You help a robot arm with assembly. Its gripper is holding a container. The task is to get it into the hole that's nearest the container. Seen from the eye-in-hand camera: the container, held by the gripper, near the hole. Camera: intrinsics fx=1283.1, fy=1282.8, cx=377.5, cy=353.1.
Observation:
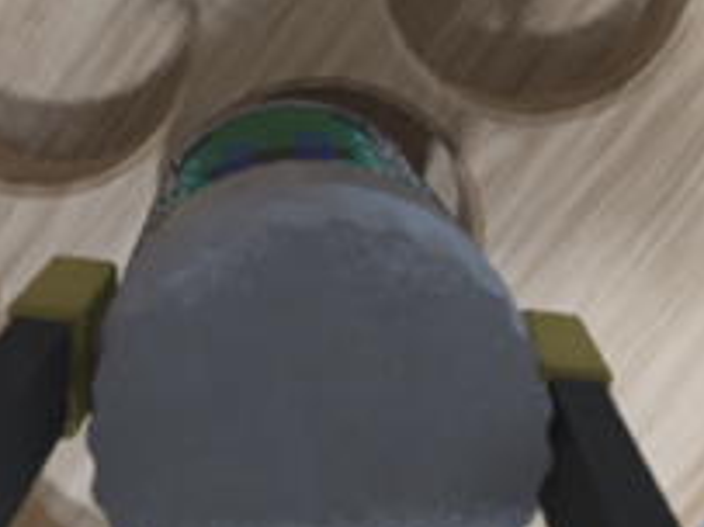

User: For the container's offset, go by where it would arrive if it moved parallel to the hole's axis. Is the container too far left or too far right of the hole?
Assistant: left

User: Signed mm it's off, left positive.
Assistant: 5.8 mm

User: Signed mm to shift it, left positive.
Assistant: -5.8 mm

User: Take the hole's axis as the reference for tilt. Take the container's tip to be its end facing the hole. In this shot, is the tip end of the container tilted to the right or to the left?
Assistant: It's tilted to the left.

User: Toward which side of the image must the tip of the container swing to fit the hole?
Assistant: Right

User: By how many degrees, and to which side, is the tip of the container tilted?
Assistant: 3° to the left
